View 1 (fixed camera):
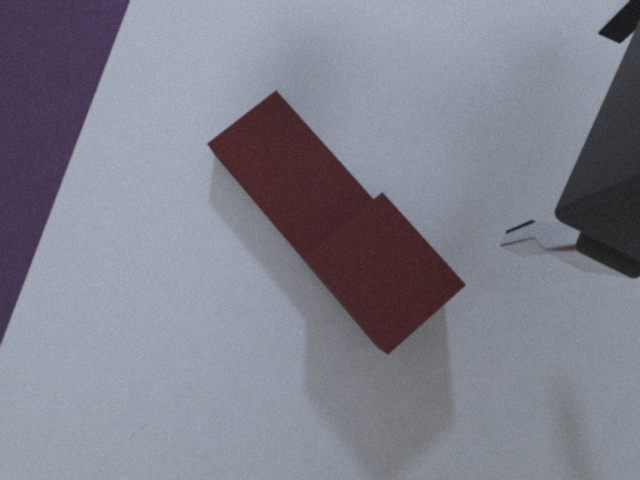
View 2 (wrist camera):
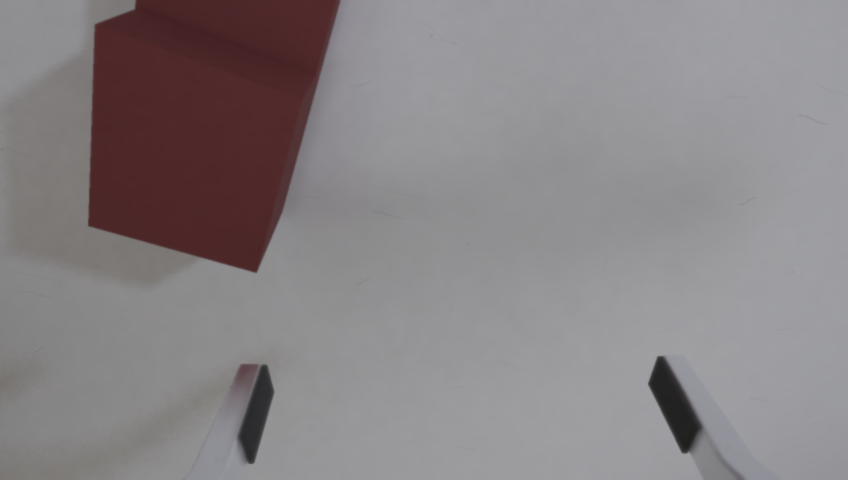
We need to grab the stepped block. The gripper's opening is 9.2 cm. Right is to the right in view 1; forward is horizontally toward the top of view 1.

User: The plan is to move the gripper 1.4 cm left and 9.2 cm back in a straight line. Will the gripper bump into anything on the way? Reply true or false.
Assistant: false
